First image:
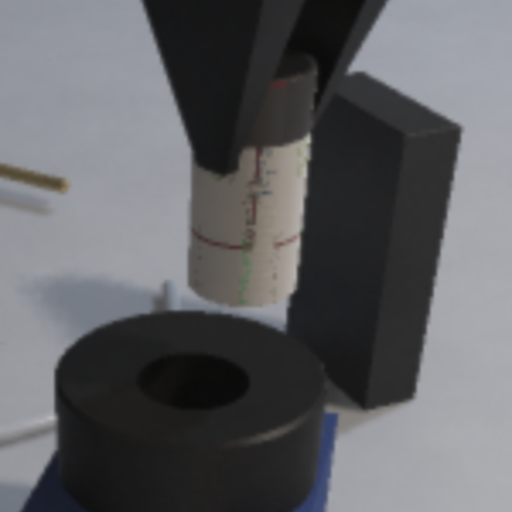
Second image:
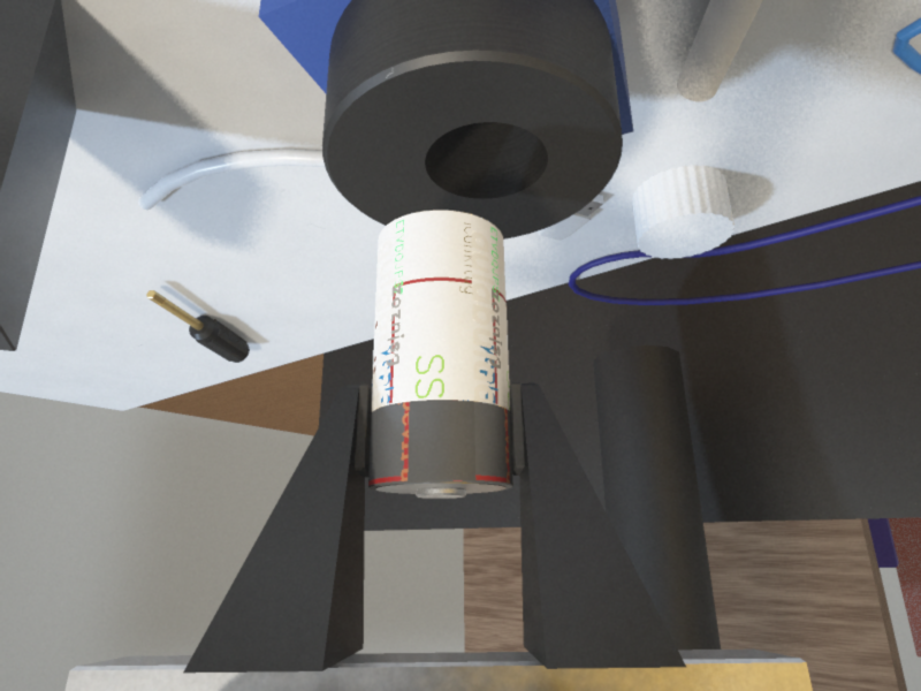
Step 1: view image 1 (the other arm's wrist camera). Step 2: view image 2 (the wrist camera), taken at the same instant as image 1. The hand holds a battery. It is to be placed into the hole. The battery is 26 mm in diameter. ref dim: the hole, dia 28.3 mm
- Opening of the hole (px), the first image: (193, 380)
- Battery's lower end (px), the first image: (241, 283)
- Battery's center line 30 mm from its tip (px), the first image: (249, 156)
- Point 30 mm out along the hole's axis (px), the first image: (198, 265)
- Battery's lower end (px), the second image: (441, 242)
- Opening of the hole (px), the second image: (486, 164)
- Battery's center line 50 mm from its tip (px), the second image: (441, 489)
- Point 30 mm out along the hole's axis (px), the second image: (489, 282)
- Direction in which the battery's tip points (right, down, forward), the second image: [-0.01, -0.95, 0.32]
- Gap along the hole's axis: 23.4 mm
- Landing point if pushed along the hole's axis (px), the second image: (441, 148)
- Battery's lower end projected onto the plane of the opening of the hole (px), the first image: (235, 371)
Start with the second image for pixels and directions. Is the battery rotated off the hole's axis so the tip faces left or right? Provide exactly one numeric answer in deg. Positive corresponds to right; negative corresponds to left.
0
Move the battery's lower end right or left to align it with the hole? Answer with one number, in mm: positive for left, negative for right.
-10.1
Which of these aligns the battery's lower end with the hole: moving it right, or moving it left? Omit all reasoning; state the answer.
Right
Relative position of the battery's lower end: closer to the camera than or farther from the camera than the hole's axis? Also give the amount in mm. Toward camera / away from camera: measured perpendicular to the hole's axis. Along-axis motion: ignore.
Closer, 5.9 mm
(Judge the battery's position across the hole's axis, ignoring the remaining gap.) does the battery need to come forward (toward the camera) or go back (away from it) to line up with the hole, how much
back, 5.9 mm
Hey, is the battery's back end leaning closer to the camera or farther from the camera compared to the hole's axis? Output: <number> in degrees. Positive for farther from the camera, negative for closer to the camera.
0
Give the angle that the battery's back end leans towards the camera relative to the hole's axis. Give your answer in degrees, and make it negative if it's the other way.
0
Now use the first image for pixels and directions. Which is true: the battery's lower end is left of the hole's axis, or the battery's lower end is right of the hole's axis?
Right
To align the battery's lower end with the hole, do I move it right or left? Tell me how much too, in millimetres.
Left, 10.4 mm
